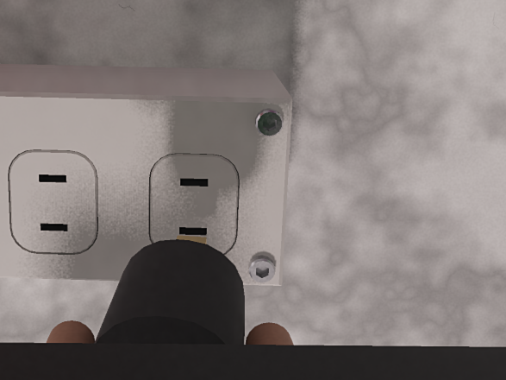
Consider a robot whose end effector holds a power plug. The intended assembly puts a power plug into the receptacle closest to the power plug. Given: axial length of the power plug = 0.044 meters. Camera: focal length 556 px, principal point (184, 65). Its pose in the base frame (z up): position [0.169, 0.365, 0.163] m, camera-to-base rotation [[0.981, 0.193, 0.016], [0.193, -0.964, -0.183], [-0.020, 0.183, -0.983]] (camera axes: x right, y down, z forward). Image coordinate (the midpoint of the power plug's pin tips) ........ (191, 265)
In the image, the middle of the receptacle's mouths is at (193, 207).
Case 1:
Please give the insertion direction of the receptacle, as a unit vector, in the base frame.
[0.00, 0.00, -1.00]
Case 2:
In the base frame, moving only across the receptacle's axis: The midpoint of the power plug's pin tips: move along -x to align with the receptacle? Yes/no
Yes
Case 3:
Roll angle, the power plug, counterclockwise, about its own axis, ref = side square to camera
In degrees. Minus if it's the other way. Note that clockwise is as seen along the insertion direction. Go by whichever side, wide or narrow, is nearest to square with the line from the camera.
+8.5
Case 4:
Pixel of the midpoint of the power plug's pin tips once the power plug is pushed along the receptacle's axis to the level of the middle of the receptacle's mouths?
(191, 231)
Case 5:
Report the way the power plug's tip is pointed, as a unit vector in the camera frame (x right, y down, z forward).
[0.11, -0.17, 0.98]
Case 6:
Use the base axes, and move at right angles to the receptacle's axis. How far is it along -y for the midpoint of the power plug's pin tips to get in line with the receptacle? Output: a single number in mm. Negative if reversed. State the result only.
-6
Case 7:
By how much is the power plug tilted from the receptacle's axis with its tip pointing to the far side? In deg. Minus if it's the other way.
+0.4
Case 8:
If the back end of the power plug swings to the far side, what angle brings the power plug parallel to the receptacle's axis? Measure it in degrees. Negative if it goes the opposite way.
+0.4
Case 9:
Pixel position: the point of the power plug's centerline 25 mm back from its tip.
(177, 341)
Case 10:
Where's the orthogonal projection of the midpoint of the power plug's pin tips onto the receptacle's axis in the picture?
(193, 238)
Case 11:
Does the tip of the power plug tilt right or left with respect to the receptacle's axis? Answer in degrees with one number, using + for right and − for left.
+5.3
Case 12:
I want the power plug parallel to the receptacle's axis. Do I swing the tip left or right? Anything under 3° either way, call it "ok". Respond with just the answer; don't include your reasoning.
Left
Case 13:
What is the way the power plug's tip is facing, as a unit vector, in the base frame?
[0.09, 0.01, -1.00]
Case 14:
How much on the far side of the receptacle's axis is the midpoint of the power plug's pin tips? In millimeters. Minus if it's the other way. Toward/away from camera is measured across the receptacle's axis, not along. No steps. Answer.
+6
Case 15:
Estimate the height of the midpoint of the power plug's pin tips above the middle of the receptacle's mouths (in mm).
16 mm
